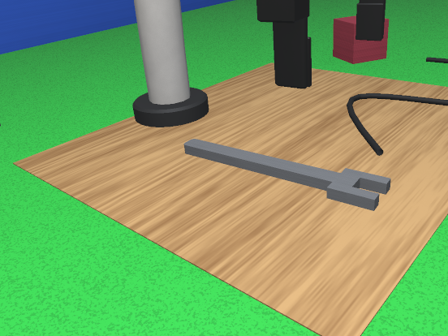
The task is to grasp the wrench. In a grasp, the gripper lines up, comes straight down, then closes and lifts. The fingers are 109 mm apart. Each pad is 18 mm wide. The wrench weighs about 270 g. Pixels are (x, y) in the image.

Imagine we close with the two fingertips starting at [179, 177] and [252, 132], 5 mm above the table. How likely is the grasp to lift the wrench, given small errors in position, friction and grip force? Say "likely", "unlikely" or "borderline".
likely
